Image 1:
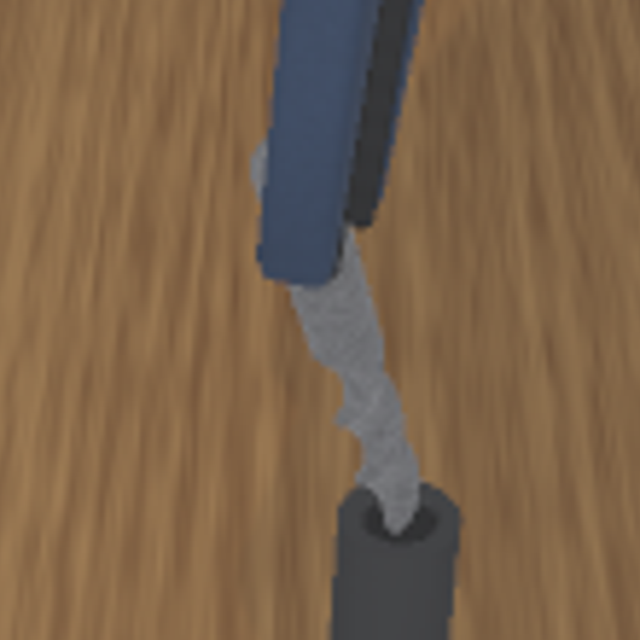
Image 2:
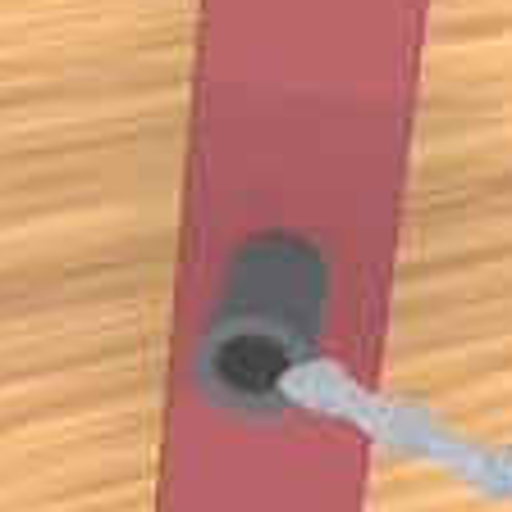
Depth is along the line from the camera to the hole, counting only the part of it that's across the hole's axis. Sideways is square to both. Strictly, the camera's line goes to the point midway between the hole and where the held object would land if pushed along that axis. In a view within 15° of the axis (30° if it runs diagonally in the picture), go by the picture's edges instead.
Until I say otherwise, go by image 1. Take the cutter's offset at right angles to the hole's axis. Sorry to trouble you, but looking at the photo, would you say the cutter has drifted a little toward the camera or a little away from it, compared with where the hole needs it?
toward
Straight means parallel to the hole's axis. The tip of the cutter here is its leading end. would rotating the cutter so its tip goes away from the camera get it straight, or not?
no
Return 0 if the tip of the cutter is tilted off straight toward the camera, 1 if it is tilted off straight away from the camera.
1
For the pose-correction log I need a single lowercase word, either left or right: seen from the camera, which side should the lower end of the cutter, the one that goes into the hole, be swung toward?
left
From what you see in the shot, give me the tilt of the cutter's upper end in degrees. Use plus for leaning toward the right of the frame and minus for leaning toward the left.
-8°
